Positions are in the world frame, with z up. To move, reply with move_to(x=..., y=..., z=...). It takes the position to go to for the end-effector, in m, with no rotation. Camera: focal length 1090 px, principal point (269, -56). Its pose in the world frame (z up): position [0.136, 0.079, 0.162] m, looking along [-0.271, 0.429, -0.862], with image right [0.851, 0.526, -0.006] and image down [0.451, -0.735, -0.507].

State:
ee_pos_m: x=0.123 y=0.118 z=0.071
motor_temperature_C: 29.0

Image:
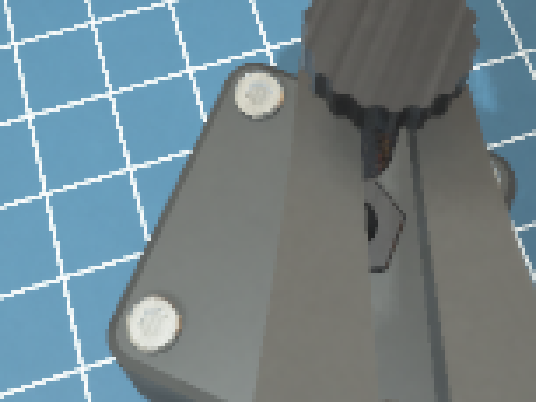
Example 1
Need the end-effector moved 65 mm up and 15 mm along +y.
move_to(x=0.123, y=0.133, z=0.136)
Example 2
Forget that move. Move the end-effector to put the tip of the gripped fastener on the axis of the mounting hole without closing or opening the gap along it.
move_to(x=0.123, y=0.118, z=0.071)
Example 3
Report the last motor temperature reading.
29.0 C
